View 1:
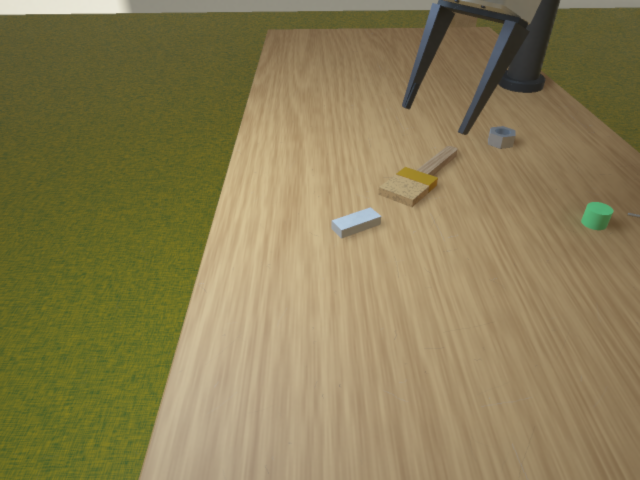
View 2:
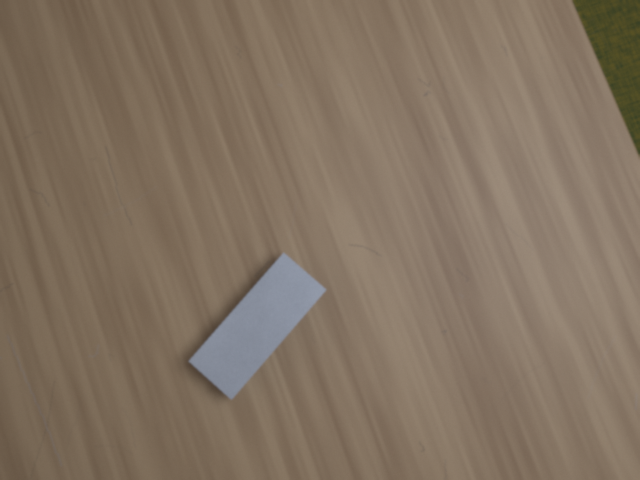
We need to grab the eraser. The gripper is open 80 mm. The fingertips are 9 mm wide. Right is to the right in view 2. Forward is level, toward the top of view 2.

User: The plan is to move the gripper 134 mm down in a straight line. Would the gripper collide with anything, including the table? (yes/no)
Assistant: yes
